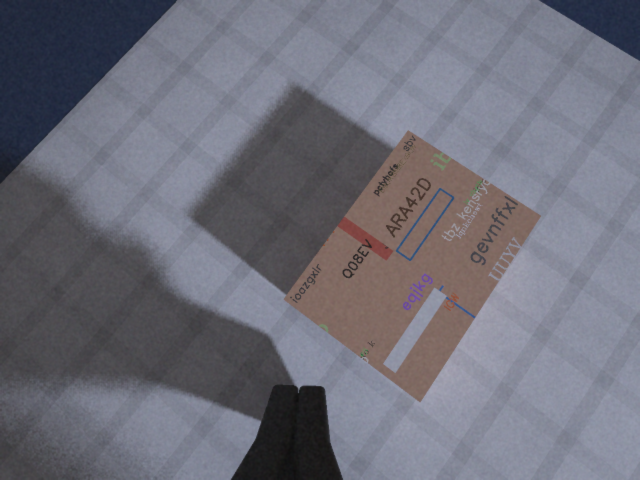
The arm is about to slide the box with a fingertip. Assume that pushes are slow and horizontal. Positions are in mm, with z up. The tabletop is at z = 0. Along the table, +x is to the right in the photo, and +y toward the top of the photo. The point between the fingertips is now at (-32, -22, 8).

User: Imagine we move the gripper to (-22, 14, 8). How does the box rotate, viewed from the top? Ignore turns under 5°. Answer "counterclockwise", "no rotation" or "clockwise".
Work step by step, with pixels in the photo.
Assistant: The push goes from (299, 410) to (328, 307).
In the photo, it goes mostly up.
The center of mass is at (404, 261).
The push's line passes left of the center of mass.
Pushing up, left of the center of mass, turns it clockwise.
Answer: clockwise

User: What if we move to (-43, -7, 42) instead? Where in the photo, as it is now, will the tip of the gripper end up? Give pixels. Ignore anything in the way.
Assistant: (249, 390)

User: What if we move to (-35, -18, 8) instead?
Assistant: (291, 396)

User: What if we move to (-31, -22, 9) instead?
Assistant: (302, 411)

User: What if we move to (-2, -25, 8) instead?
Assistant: (383, 421)

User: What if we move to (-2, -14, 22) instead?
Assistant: (388, 398)
